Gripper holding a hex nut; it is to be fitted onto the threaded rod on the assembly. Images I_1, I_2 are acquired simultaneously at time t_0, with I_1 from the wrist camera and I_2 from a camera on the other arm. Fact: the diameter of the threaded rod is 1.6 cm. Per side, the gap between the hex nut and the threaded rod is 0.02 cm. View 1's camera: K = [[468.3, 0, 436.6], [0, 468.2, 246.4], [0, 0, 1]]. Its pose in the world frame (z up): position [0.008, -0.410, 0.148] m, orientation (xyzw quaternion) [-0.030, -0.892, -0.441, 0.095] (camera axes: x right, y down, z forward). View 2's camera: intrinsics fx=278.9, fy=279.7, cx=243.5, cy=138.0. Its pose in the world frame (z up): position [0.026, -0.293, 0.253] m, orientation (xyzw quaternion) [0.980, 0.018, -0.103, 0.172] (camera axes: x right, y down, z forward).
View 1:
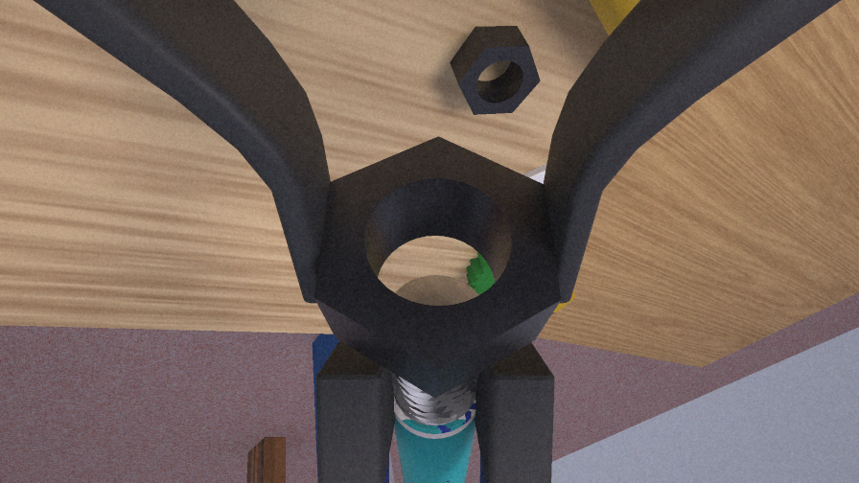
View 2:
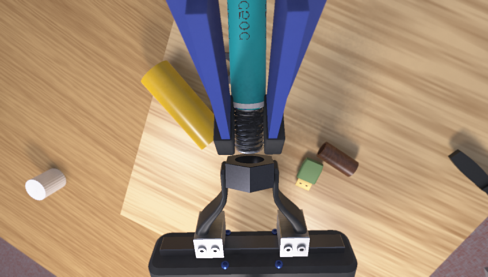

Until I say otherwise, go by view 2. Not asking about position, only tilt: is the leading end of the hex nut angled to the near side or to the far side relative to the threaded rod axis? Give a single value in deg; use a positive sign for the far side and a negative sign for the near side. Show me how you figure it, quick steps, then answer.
Leading end at [249, 159]
10 mm back along its center line: [249, 176]
If it were straight, that would be at [249, 175]
The difference has a component of 1.9 px to the near side
At about 0.93 px/mm, that's 1.9 / 0.93 = 2.0 mm
Its back end leans asin(2.0 / 10) = 12° that way, so its leading end points to the far side
Answer: +12
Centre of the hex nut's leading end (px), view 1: [435, 287]
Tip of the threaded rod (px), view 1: [435, 314]
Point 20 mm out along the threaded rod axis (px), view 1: [436, 219]
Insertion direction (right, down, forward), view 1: [-0.01, 0.66, 0.75]
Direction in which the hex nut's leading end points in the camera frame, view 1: [-0.02, 0.49, 0.87]
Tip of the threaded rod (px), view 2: [249, 147]
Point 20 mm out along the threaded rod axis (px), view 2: [249, 179]
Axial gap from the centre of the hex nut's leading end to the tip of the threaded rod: 7.0 mm
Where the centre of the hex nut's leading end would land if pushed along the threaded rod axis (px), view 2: [249, 147]
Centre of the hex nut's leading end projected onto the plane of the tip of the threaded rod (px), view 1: [435, 315]
